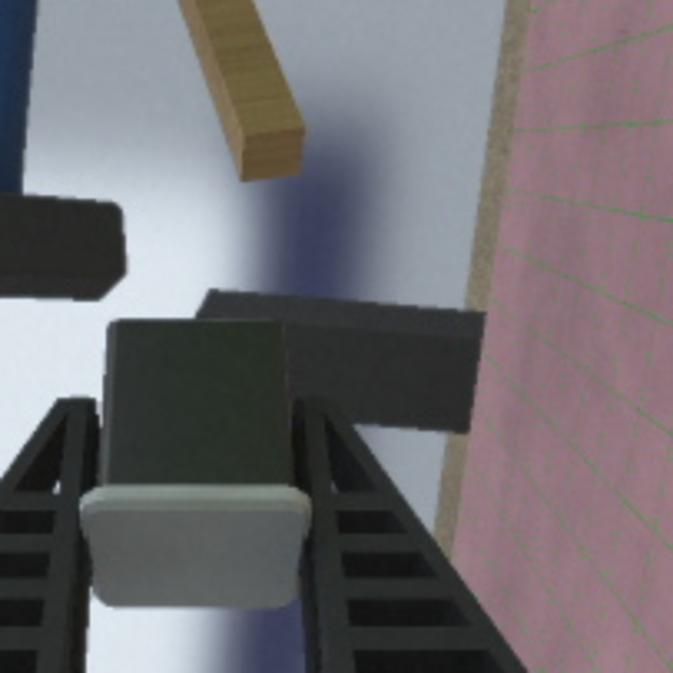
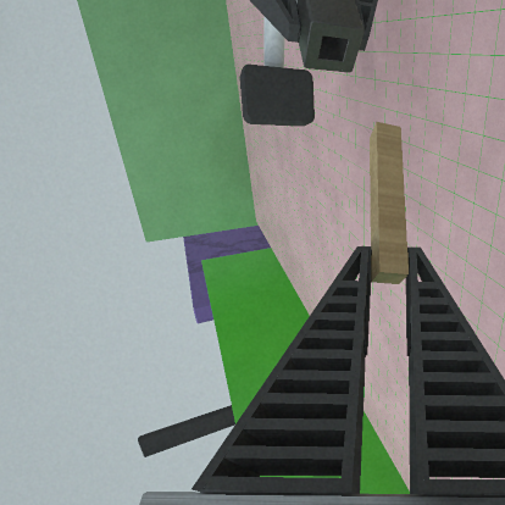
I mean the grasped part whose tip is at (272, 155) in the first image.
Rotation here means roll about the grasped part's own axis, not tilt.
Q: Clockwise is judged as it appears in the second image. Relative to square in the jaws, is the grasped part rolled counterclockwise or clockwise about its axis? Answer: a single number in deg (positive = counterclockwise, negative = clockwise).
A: -18
